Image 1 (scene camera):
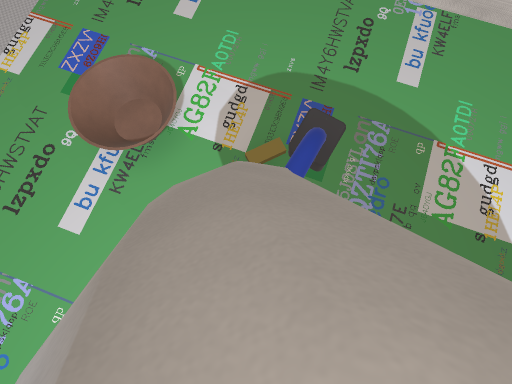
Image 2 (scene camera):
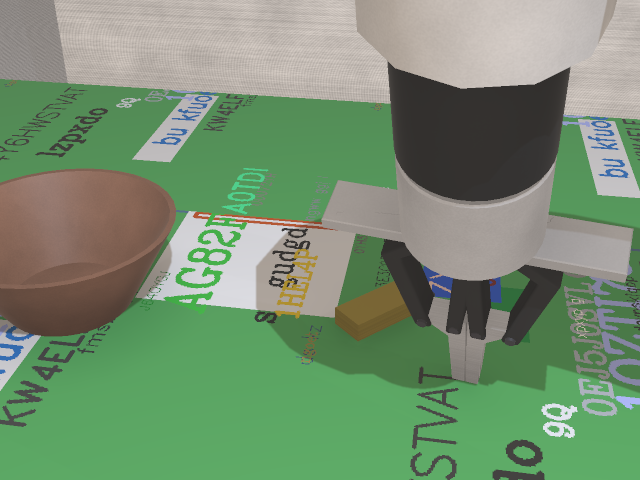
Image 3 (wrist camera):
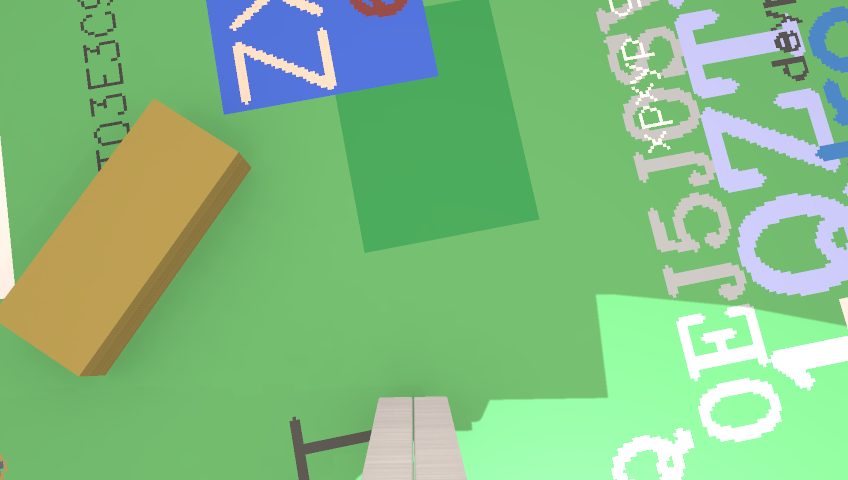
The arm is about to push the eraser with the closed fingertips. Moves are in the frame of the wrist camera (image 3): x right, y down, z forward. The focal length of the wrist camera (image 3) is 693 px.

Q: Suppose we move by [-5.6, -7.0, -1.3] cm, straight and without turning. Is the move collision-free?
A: Yes.
